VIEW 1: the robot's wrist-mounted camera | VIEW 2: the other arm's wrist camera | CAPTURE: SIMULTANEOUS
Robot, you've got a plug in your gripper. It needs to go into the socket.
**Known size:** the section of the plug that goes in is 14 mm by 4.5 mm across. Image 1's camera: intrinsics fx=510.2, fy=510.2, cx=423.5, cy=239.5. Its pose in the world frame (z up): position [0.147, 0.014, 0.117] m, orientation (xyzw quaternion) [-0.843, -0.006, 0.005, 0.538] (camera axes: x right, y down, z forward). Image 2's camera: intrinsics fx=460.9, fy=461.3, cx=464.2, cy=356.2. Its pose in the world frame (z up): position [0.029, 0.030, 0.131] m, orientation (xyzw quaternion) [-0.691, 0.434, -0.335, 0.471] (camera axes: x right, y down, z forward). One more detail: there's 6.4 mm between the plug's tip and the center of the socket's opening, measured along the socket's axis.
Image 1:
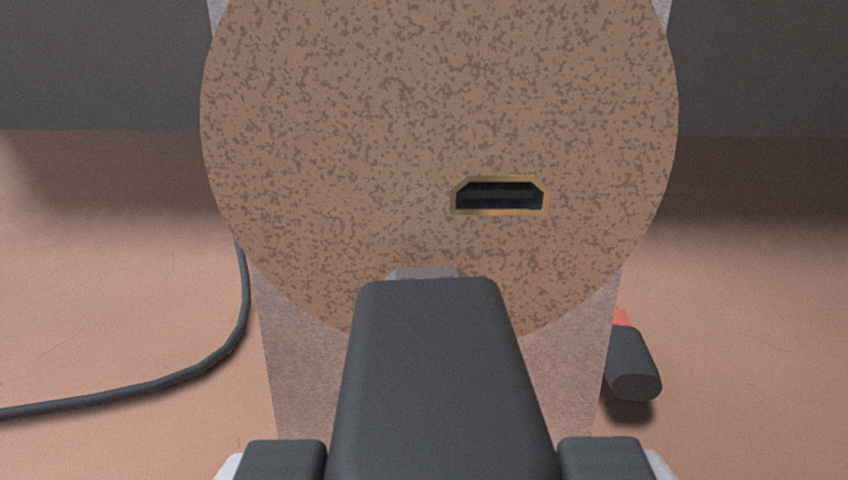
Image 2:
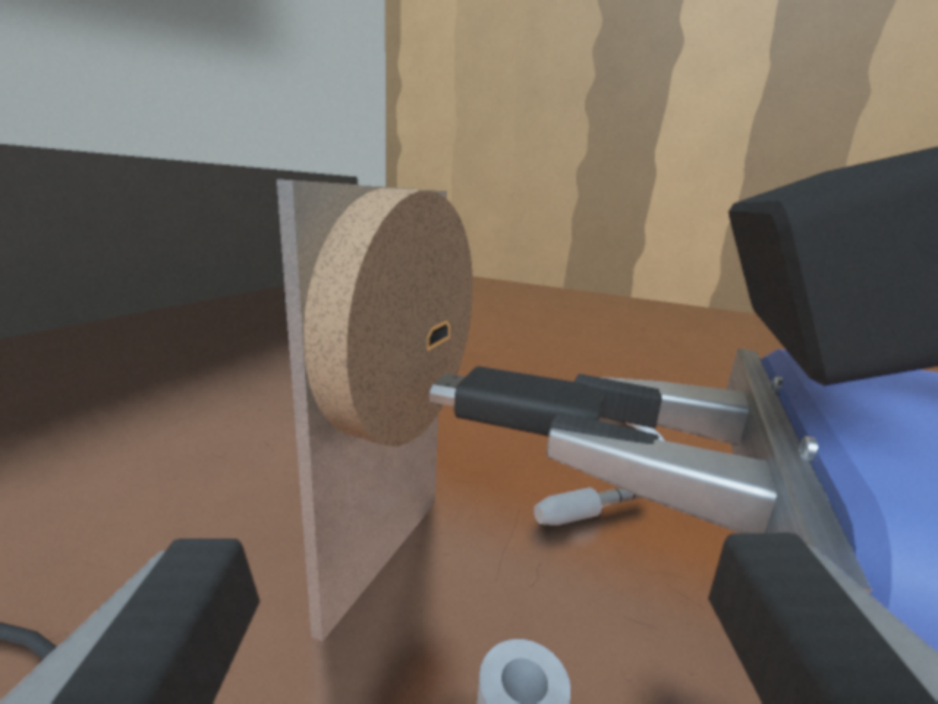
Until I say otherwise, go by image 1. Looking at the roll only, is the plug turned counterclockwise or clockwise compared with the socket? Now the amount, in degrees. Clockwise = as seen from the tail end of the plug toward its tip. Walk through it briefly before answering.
Across its tip, its midline runs from (383, 280) to (469, 277)
Matched to the socket, that would run from (383, 279) to (469, 278)
So it's rolled about 2° counterclockwise
Answer: 2 degrees counterclockwise

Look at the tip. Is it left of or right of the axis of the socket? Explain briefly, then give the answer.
Tip at (426, 279), socket at (499, 195)
Gap along the axis ≈ 6.4 mm
Pushed straight in, it lands at (426, 261)
Its miss has a component of 80.6 px left
Scale that way ≈ 5.9 px/mm
Offset = 80.6 / 5.9 = 13.7 mm
Answer: left

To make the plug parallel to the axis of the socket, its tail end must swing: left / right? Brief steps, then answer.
Tip at (426, 279)
30 mm back along its center line: (436, 407)
If it were straight, that would be at (423, 412)
The difference has a component of 13.5 px right
At about 9.03 px/mm, that's 13.5 / 9.03 = 1.5 mm
Its tail end leans asin(1.5 / 30) = 3° that way, so its tip points left
Answer: left

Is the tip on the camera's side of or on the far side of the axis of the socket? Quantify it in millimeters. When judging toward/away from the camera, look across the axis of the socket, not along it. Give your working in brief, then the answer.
Image 1: tip at (426, 279), socket at (499, 195)
Image 2: tip at (438, 385), socket at (439, 334)
Let g be the gap along the axis, d the offset away from image 1's camera, and s the offset to the right in image 1
s ≈ -13.7 mm
In image 1 it looks 8.9 mm out along the axis: 0.36 g + 0.91 d + 0.21 s = 8.9
In image 2 it looks 2.6 mm out along the axis: 0.91 g + 0.19 d + 0.37 s = 2.6
Solving: g = 6.2 mm, d = 10.5 mm
Answer: 10.5 mm to the far side

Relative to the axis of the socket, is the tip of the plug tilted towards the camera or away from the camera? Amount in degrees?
1 degree away
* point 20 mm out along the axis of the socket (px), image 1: (518, 248)
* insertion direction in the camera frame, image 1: [0.02, -0.42, 0.91]
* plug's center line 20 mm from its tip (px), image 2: (501, 396)
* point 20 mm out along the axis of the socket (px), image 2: (497, 344)
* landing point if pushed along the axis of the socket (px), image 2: (420, 381)

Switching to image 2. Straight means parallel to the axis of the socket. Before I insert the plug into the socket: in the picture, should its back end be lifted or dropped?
Dropped

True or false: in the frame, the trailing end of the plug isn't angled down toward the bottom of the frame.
True
